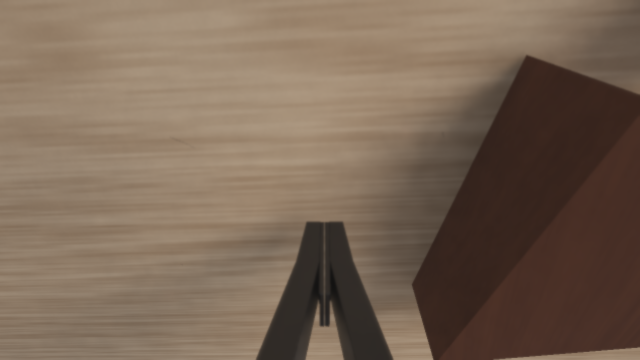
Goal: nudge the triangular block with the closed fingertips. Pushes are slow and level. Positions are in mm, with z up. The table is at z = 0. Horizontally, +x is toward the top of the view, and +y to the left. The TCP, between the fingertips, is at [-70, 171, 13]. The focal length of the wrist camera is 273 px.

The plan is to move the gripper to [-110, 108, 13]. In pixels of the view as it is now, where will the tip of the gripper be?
[475, 306]

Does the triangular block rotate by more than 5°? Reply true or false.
true
